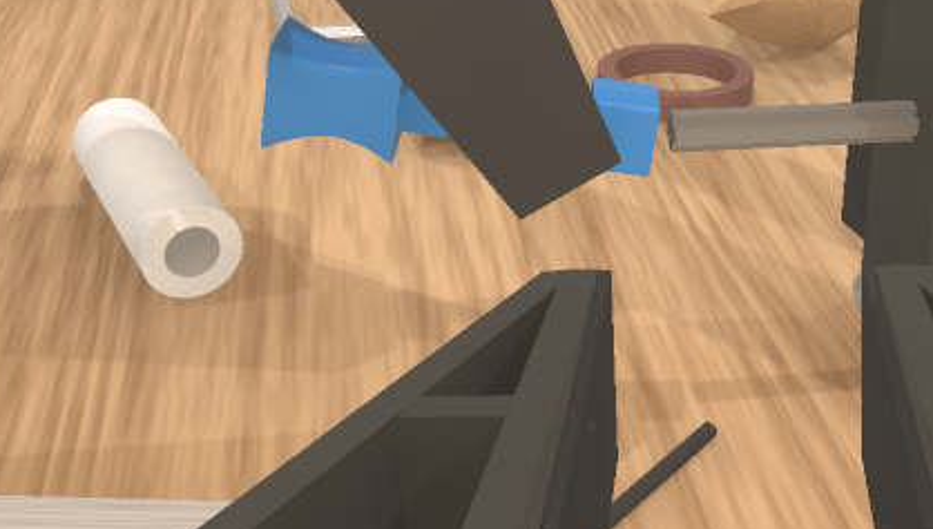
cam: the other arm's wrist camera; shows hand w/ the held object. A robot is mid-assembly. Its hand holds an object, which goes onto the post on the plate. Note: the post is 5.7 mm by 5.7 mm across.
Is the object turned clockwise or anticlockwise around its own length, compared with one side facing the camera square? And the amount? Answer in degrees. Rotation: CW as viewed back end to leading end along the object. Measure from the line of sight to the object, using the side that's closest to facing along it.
21.0 degrees clockwise

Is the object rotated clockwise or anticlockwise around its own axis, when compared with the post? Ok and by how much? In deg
0.3 degrees anticlockwise

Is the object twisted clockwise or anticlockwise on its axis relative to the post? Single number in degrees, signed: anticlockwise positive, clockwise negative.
0.3

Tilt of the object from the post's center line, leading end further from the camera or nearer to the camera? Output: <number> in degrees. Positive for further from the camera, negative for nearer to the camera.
-5.7

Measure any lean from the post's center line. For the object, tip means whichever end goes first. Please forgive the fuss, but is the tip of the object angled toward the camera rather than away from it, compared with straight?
Yes

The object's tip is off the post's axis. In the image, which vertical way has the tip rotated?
Down

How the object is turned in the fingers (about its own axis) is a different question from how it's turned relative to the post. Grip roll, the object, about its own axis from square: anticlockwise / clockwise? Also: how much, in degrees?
0.6 degrees clockwise

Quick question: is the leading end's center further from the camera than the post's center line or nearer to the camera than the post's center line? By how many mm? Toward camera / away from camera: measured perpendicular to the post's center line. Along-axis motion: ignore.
1.8 mm nearer

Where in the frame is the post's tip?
(670, 131)

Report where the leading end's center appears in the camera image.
(653, 130)

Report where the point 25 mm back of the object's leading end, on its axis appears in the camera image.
(479, 107)

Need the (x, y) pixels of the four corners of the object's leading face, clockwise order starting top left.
(657, 84), (660, 109), (648, 178), (645, 150)

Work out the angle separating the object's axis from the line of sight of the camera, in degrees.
84.2

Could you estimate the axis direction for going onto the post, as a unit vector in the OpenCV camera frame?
[0.97, -0.04, 0.23]

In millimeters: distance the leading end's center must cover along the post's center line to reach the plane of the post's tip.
3.0 mm

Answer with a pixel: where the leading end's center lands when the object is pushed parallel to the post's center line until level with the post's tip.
(673, 129)
